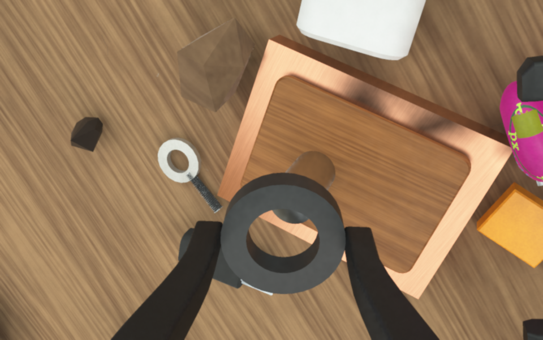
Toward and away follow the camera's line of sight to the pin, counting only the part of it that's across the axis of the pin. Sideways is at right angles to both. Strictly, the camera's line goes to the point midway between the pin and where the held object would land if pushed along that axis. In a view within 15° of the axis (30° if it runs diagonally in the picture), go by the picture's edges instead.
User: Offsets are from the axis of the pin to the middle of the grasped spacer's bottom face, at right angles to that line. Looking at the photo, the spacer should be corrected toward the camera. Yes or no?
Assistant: Yes
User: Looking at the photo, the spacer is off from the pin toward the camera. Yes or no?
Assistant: No
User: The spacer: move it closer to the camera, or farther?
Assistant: Closer
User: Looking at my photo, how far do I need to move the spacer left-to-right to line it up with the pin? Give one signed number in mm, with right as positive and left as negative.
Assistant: -2.5 mm
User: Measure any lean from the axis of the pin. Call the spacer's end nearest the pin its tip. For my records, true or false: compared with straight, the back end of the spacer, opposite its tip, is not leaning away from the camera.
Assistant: True
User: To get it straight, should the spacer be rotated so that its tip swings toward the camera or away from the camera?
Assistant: Toward the camera
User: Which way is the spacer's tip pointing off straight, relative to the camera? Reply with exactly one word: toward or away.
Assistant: away
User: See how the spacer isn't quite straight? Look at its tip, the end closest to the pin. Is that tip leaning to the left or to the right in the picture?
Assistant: Left
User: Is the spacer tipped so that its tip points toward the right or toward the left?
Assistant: Its tip points toward the left.
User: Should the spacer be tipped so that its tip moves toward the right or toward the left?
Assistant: Its tip should move toward the right.
